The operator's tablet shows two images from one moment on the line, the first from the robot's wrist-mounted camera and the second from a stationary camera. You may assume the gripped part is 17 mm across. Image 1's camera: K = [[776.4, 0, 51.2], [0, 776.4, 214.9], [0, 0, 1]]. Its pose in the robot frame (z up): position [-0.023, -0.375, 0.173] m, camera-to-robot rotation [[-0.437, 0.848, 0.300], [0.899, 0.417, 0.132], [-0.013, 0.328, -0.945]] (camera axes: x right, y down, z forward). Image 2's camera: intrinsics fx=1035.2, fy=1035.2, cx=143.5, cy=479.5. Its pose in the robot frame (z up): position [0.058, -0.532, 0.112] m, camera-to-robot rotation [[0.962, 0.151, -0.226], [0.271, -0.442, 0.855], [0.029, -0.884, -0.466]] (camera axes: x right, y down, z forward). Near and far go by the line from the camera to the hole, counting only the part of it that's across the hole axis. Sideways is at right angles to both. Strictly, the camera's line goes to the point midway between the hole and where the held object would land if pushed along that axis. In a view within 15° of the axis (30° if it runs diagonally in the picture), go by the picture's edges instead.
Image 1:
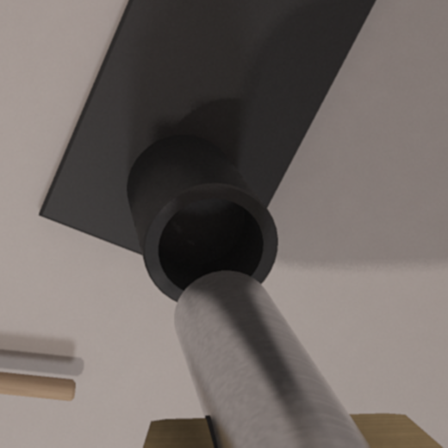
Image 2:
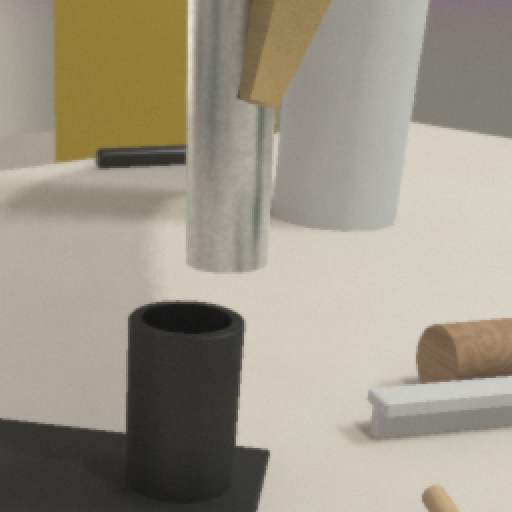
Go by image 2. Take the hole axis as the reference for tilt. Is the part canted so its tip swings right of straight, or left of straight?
Right
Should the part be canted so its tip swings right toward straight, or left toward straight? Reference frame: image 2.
Left
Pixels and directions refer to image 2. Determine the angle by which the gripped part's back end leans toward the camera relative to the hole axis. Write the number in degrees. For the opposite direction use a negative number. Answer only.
0
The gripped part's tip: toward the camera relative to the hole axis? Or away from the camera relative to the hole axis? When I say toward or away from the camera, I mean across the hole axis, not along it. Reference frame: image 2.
Away
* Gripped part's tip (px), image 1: (223, 317)
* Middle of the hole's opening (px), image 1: (210, 248)
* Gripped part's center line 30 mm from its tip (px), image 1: (269, 410)
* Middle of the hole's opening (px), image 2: (186, 318)
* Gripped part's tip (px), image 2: (226, 261)
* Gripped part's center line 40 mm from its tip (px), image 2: (232, 53)
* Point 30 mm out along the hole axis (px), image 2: (194, 172)
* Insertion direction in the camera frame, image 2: [-0.03, 0.88, 0.47]
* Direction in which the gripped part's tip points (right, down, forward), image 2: [0.01, 0.88, 0.47]
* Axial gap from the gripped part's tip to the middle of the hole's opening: 11.8 mm
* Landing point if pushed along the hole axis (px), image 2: (222, 316)
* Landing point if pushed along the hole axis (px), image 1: (211, 288)
